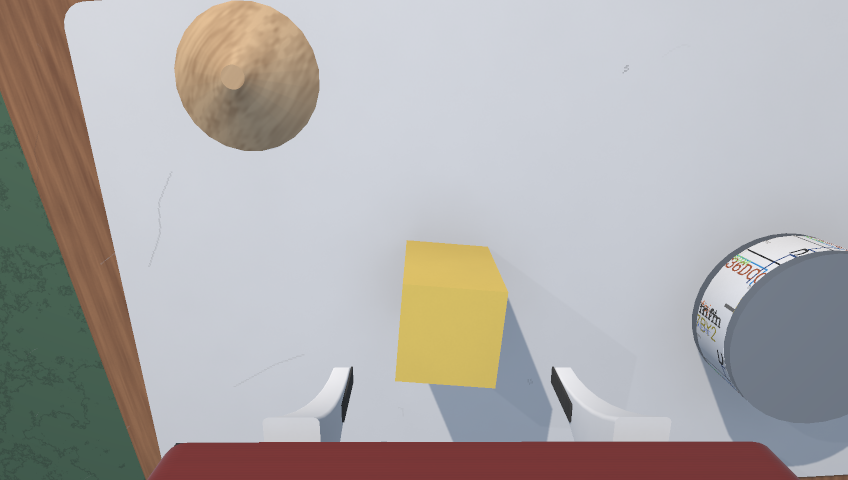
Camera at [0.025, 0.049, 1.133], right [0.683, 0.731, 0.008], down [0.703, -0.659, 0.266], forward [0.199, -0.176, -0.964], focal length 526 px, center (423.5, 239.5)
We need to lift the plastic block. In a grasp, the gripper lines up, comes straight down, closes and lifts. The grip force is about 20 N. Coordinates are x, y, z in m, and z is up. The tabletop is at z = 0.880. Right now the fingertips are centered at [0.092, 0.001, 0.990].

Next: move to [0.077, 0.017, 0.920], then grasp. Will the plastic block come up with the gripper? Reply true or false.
false

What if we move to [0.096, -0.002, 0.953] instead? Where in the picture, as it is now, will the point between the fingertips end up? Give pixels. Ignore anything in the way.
[448, 336]

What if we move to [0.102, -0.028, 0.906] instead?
[410, 334]

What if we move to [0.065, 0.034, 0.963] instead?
[468, 220]

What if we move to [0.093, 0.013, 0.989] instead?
[484, 351]

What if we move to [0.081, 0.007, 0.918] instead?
[435, 263]

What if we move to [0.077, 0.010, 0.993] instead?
[442, 324]
